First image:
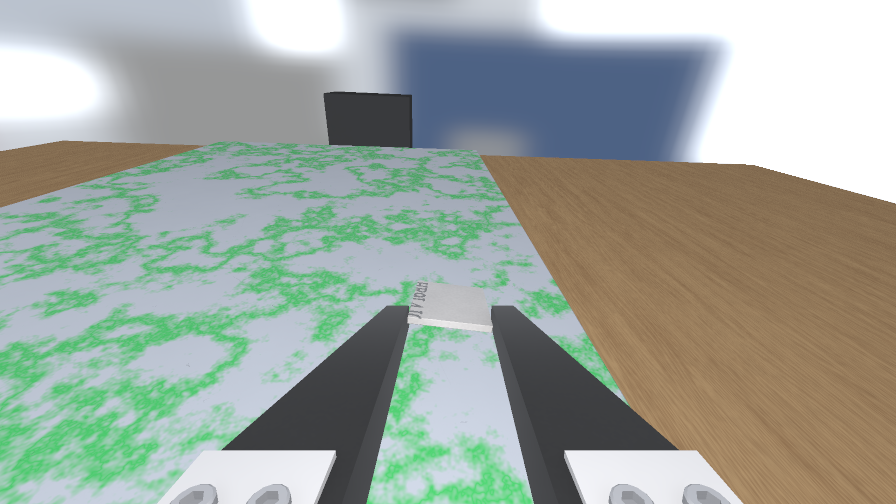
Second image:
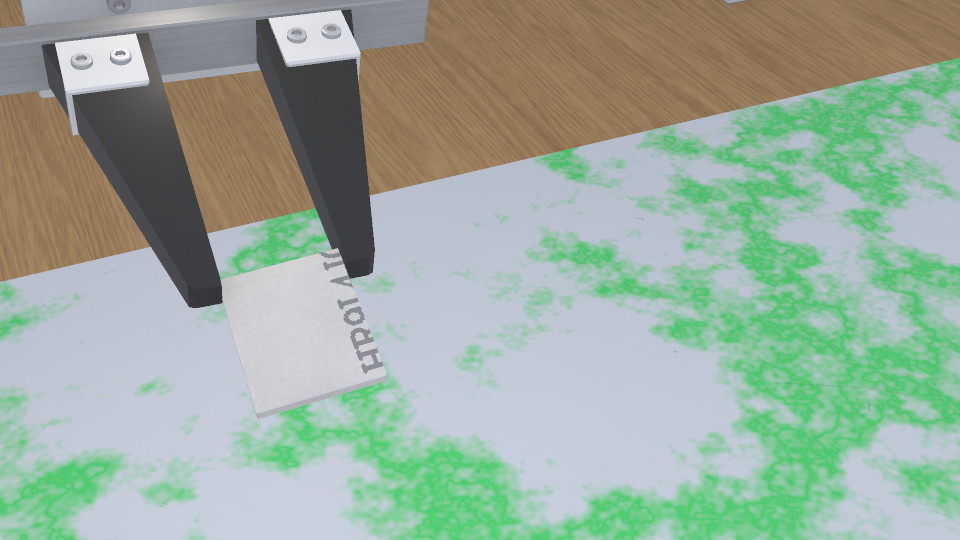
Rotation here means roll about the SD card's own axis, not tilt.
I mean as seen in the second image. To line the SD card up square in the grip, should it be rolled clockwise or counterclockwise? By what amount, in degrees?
clockwise, 7°
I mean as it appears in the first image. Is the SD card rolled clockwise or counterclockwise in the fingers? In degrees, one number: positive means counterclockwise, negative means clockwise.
-7
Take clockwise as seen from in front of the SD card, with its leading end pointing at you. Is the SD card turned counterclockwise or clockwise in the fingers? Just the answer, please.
counterclockwise
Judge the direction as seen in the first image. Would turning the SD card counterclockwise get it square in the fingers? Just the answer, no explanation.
yes
